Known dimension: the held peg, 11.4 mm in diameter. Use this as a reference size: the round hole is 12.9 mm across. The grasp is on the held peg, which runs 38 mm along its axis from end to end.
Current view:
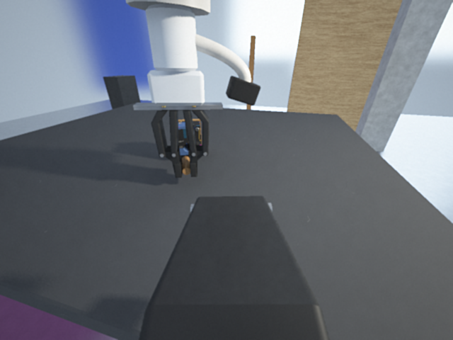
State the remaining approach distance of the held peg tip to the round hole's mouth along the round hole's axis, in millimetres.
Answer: Hard to tell at this size: about 31 to 65 mm. A closer look would help.
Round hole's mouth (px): (187, 147)
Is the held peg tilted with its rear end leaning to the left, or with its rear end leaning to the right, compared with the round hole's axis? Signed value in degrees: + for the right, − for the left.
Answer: 3.3
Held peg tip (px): (185, 159)
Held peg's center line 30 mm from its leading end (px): (186, 168)
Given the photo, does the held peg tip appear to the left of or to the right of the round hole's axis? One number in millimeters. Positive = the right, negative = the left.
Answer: -2
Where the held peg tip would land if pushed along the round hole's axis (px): (186, 148)
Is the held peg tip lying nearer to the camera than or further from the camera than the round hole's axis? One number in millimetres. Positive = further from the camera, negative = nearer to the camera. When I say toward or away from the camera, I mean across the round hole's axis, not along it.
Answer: 2
